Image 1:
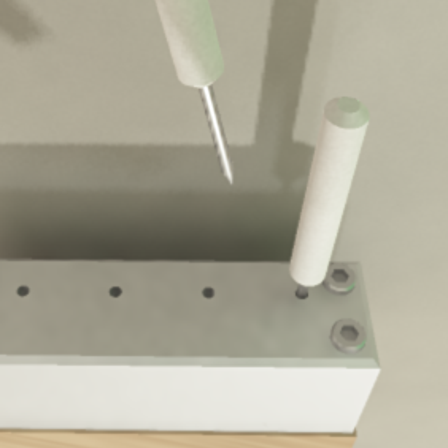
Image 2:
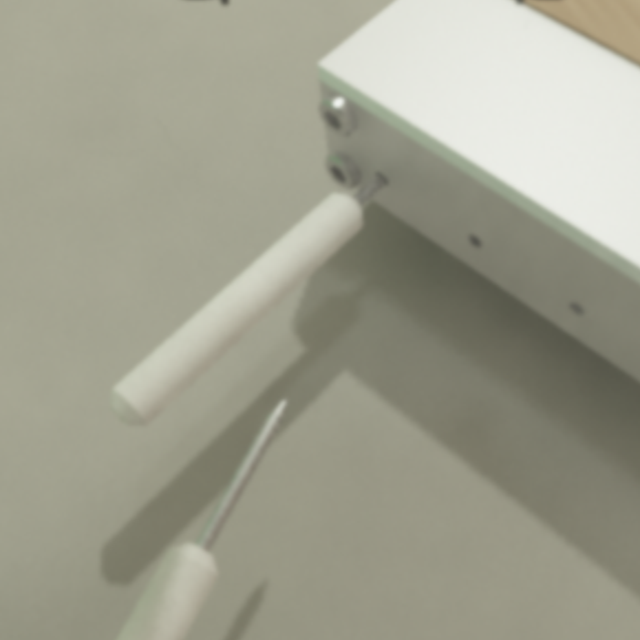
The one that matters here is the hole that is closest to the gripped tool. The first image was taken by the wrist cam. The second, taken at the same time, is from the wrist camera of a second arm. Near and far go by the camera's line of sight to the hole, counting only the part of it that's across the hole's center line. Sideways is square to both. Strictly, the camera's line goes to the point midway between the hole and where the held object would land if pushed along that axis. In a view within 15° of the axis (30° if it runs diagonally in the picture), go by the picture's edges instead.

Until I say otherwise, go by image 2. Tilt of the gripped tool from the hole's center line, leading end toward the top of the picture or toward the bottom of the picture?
Up
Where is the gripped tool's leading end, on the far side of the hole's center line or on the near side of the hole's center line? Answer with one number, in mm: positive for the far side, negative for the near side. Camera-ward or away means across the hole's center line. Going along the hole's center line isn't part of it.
-1.9
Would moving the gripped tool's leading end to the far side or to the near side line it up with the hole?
Far side
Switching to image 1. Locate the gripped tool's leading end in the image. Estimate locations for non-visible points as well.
(231, 183)
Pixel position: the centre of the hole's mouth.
(208, 292)
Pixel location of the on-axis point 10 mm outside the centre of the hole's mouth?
(210, 264)
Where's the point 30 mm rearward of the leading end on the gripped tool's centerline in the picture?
(190, 32)
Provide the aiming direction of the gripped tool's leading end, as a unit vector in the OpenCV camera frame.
[0.25, 0.72, 0.64]
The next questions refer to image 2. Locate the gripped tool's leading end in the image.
(285, 400)
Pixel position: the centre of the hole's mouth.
(474, 240)
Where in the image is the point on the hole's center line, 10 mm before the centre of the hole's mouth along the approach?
(431, 284)
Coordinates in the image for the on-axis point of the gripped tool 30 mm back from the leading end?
(164, 614)
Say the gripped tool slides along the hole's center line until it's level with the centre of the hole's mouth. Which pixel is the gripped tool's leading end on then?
(465, 223)
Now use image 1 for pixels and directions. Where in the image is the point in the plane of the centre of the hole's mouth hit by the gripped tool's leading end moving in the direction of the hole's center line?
(218, 305)
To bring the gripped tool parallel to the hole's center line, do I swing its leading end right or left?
Left
